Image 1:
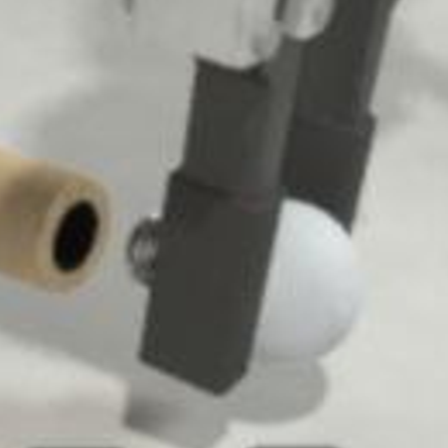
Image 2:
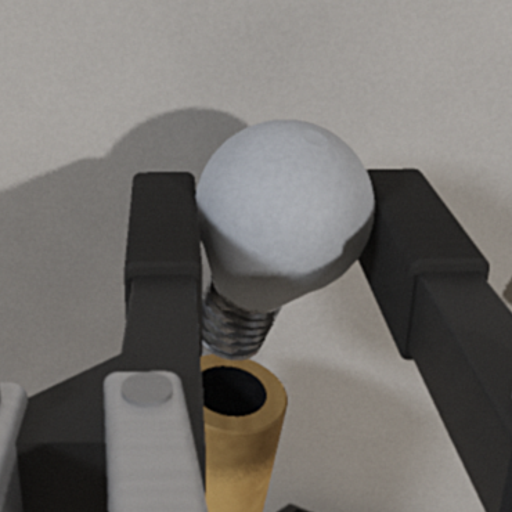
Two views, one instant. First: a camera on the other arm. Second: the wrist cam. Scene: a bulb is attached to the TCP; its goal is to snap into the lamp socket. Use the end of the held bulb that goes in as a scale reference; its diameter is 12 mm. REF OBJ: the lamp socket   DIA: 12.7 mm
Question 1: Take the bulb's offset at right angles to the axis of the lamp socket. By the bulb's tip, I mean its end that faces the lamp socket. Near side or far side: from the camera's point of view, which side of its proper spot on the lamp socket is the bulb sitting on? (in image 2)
Near side

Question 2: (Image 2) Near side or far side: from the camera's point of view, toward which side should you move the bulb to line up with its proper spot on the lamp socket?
Far side

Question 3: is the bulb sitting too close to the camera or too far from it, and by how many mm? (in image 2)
too close to the camera, 1 mm

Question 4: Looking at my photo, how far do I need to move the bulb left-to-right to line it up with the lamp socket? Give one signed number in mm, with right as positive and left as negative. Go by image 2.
+2 mm

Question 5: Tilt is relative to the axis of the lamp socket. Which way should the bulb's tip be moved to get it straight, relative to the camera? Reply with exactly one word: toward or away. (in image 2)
toward

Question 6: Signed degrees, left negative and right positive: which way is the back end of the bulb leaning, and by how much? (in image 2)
+10.3°

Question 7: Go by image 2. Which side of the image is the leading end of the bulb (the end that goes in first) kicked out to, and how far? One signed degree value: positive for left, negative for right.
10.3°

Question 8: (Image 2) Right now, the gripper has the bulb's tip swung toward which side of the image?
Left
